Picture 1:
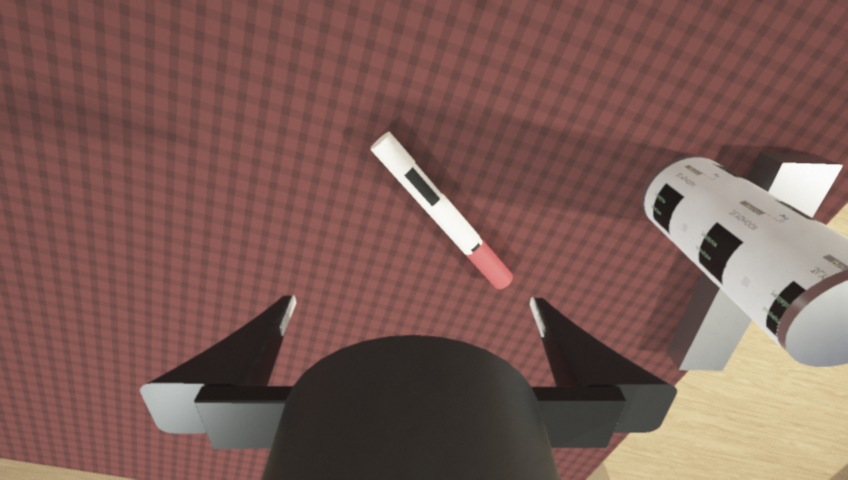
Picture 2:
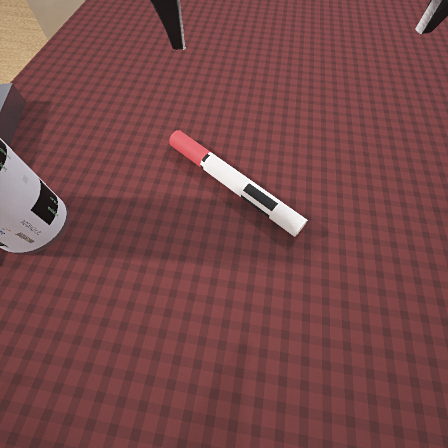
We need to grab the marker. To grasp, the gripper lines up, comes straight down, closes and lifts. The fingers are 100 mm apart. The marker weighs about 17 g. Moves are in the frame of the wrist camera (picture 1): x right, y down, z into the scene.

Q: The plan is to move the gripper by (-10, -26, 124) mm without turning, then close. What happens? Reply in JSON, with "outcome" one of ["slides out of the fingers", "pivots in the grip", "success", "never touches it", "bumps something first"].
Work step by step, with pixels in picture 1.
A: Open fingertips: (334, 238) and (472, 239)
Their height above the table: 5 mm
Way in: a finger hits the marker at (474, 250).
Answer: {"outcome": "bumps something first"}
